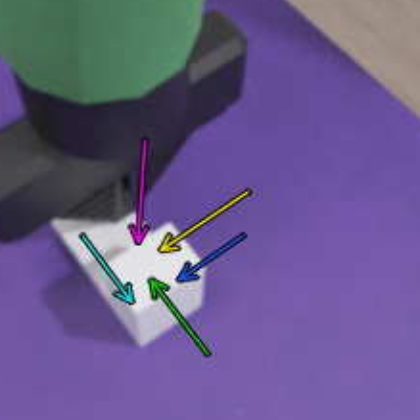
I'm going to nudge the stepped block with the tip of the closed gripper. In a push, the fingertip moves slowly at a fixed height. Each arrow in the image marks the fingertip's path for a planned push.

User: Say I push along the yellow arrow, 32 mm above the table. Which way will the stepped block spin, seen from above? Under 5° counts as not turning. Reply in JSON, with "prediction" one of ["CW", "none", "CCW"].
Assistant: {"prediction": "none"}

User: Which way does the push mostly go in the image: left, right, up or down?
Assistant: left

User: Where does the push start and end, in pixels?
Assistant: From (248, 191) to (161, 250)
